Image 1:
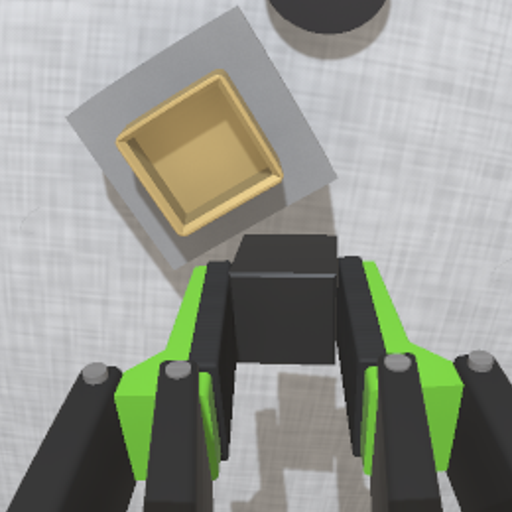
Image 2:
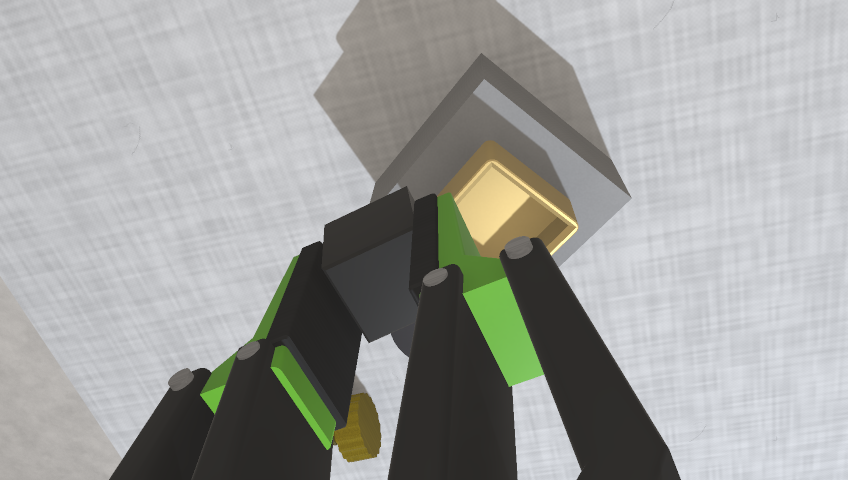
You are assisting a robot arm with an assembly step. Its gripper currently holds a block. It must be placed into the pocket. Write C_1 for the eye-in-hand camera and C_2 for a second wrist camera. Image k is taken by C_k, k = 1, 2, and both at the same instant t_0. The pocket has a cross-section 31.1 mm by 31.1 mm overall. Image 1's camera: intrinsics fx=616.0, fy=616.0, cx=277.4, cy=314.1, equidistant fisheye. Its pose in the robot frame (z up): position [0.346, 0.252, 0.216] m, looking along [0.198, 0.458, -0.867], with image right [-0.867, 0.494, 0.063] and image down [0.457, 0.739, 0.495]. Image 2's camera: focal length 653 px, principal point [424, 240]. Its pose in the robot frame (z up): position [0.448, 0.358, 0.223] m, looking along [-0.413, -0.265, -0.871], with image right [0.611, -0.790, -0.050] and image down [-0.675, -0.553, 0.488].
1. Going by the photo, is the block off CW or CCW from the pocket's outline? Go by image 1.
It's off 28° CW.

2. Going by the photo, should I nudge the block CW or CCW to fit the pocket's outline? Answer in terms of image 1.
Nudge it 28° CCW.

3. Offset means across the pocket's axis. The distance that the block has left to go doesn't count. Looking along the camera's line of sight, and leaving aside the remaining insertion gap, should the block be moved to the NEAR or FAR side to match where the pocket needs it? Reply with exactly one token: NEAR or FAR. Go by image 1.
NEAR

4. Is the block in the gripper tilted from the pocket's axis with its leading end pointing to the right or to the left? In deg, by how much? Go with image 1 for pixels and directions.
Right, 9 degrees

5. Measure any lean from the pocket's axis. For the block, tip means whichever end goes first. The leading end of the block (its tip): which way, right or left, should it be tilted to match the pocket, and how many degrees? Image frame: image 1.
Left, 9°

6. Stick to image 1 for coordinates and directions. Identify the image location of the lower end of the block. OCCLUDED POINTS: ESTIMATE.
[291, 275]

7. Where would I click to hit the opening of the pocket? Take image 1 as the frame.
[199, 159]

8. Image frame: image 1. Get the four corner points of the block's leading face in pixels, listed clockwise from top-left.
[247, 236], [334, 236], [334, 314], [251, 312]

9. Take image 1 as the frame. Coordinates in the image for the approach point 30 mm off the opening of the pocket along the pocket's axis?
[192, 191]

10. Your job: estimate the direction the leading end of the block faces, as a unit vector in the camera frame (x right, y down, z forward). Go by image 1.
[0.10, -0.48, 0.87]

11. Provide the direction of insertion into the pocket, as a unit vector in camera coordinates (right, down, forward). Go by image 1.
[-0.06, -0.49, 0.87]

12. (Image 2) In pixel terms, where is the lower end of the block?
[385, 240]

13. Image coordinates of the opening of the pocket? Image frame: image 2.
[497, 234]

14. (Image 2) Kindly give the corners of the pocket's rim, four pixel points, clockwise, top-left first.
[492, 169], [569, 227], [502, 292], [427, 240]

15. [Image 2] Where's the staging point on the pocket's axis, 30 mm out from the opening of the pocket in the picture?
[502, 287]

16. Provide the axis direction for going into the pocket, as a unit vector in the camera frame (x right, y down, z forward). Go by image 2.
[0.05, -0.49, 0.87]

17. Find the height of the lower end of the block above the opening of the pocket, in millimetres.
29 mm

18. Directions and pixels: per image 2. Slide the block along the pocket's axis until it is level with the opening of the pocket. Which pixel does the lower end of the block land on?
[395, 194]

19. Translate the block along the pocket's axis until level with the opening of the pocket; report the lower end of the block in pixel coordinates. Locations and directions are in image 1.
[284, 233]
